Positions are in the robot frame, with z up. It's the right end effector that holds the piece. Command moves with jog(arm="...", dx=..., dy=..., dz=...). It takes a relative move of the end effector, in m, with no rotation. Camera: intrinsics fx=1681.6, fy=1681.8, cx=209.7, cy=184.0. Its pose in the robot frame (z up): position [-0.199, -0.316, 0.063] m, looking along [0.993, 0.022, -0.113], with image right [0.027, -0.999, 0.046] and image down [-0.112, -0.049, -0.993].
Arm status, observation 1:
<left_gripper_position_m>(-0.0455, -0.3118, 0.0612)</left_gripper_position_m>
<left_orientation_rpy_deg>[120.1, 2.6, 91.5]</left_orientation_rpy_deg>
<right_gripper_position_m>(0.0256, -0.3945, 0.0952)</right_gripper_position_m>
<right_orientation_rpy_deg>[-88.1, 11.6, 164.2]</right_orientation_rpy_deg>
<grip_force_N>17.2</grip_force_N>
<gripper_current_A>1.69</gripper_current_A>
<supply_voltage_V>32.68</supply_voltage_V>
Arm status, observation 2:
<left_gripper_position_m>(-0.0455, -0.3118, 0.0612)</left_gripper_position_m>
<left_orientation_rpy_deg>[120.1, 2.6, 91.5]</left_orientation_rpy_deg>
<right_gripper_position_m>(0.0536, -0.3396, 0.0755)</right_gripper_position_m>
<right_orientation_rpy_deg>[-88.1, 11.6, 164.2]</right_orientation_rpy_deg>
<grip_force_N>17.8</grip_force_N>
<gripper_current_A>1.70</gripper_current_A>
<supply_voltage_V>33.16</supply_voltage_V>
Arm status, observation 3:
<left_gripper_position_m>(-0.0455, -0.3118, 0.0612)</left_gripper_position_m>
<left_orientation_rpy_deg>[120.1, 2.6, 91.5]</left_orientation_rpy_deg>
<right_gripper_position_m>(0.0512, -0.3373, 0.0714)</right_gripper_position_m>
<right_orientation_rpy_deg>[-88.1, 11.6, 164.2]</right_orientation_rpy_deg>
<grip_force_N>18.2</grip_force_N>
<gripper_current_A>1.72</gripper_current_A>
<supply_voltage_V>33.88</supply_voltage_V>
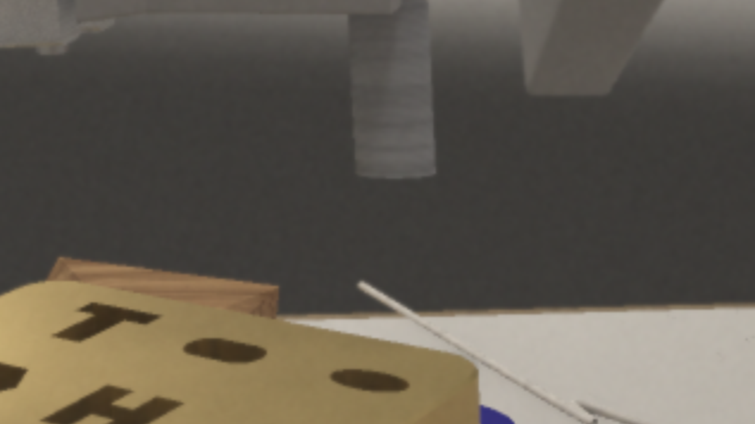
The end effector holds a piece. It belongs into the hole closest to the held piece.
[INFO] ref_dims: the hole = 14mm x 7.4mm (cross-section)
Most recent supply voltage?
33.88 V

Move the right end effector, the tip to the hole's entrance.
jog(arm="right", dx=0.0010, dy=0.0022, dz=-0.0328)

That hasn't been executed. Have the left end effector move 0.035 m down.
jog(arm="left", dx=0.0000, dy=0.0000, dz=-0.0350)
